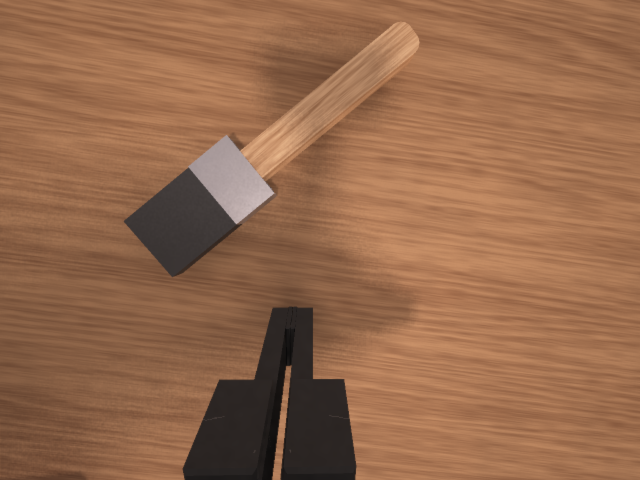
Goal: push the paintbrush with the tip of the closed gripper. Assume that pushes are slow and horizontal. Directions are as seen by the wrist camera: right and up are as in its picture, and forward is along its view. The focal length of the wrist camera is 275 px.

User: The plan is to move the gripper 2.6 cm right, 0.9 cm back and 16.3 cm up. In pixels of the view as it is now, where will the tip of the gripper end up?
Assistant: (341, 23)

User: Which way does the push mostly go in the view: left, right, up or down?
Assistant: up

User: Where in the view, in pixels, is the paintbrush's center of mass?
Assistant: (259, 162)

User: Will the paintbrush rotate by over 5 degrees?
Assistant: Yes

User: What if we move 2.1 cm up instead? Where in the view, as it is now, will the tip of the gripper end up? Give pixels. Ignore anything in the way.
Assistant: (293, 286)

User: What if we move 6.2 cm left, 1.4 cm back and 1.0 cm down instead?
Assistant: (169, 352)
